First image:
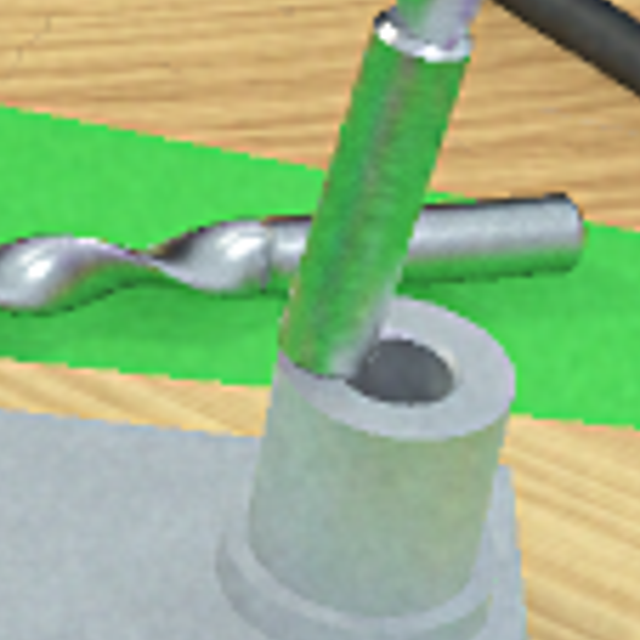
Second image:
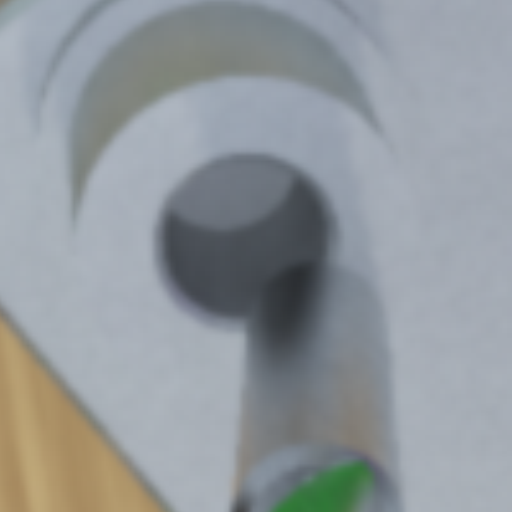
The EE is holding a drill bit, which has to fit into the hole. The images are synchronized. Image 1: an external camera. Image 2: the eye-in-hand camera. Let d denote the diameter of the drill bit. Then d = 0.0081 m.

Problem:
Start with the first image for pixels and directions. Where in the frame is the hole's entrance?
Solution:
(397, 366)
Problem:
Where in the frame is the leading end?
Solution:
(321, 355)
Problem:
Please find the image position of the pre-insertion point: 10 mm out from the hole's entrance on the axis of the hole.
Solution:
(417, 270)
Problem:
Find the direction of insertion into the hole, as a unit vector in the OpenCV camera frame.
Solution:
[-0.02, 0.81, 0.59]
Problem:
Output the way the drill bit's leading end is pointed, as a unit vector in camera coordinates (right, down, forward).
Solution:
[-0.13, 0.82, 0.55]
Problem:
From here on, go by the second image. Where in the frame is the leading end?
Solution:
(317, 325)
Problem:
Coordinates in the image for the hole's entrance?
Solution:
(246, 244)
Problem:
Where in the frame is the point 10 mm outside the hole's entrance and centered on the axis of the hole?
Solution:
(261, 300)
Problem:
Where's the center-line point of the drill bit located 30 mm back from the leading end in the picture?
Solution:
(317, 508)
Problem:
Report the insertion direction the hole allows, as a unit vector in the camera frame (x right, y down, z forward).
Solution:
[-0.10, -0.39, 0.91]
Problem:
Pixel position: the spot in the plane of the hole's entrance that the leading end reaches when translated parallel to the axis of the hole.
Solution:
(316, 322)
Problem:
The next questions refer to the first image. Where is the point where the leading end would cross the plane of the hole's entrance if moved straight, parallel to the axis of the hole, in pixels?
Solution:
(321, 360)
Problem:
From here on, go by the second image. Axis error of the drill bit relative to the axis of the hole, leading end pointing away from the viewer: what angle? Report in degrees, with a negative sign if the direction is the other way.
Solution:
4
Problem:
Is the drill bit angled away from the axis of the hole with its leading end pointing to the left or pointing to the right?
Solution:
Right
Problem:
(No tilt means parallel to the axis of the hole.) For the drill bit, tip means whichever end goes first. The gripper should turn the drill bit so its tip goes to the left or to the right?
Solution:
So the tip goes to the left.
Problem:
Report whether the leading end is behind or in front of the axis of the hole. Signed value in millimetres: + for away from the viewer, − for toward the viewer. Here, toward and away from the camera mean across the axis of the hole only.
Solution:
5.8
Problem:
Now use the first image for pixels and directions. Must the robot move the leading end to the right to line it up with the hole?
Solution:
Yes
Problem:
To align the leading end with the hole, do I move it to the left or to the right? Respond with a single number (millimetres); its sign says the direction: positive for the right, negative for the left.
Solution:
6.2
